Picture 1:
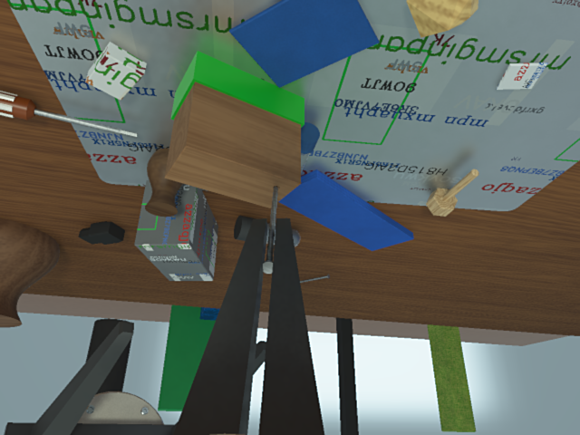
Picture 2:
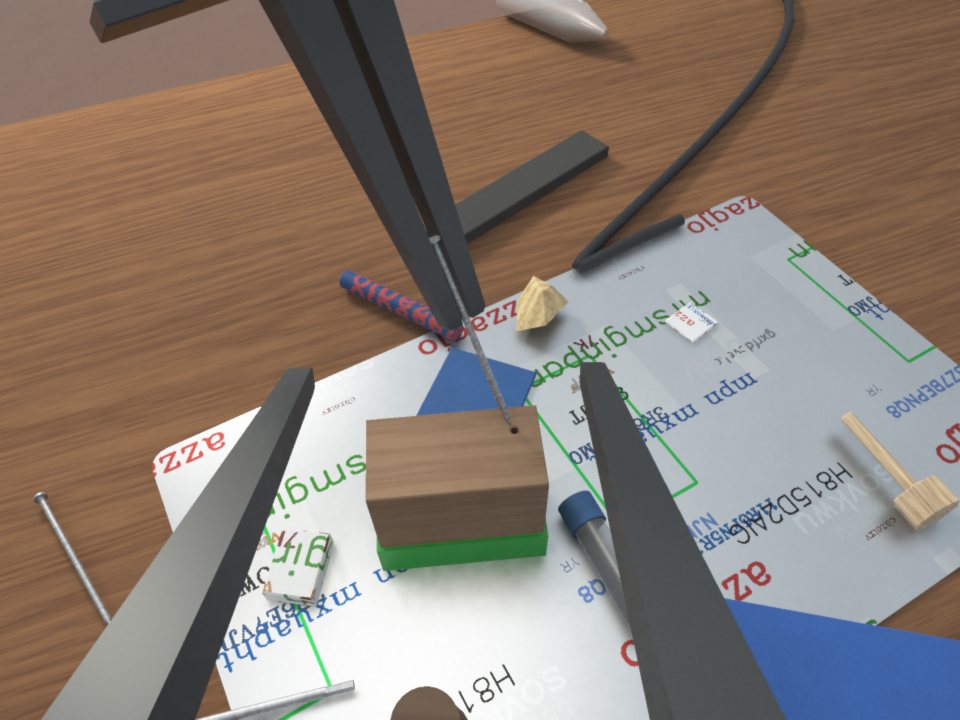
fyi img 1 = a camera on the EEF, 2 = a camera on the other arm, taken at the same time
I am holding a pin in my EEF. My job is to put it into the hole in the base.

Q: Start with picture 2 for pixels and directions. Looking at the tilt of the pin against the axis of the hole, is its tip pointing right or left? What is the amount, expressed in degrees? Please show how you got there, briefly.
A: Tip at (510, 425)
50 mm back along its center line: (458, 300)
If it were straight, that would be at (512, 336)
The difference has a component of 57.4 px left
At about 3.17 px/mm, that's 57.4 / 3.17 = 18.1 mm
Its back end leans asin(18.1 / 50) = 21° that way, so its tip points right
Final answer: Right, 21 deg

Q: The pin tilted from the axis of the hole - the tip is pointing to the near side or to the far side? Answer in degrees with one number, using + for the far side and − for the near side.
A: -28

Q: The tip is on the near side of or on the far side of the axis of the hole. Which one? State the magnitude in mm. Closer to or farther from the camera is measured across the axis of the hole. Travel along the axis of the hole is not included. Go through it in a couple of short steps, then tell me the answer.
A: Picture 2: tip at (510, 425), hole at (514, 429)
Picture 1: tip at (275, 186), hole at (276, 187)
Let g be the gap along the axis, d the offset away from picture 2's camera, and s the offset to the right in picture 2
s ≈ -1.4 mm
In picture 2 it looks 1.5 mm out along the axis: 0.53 g + 0.85 d = 1.5
In picture 1 it looks -0.9 mm out along the axis: 0.86 g - 0.4 d + 0.31 s = -0.9
Solving: g = 0.2 mm, d = 1.6 mm
Final answer: Far side, 1.6 mm
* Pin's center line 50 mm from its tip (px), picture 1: (271, 236)
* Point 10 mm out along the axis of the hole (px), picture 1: (275, 204)
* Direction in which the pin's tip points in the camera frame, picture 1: [0.01, -0.48, 0.88]
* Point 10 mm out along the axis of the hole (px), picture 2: (514, 414)
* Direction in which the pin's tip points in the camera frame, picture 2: [0.36, 0.85, 0.37]
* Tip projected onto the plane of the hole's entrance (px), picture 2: (510, 425)
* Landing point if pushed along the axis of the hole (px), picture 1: (275, 185)

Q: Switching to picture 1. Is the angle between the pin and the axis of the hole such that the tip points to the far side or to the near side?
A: Far side

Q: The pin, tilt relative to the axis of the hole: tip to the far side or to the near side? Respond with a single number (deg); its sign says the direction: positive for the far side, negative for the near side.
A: +35
